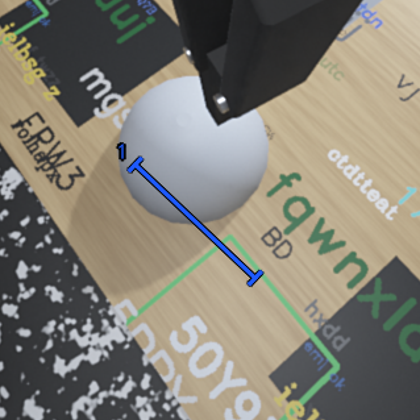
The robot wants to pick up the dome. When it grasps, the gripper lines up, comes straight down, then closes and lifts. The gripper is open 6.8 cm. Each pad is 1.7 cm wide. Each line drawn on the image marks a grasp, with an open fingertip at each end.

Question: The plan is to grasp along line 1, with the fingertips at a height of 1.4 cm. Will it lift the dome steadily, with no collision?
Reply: No.
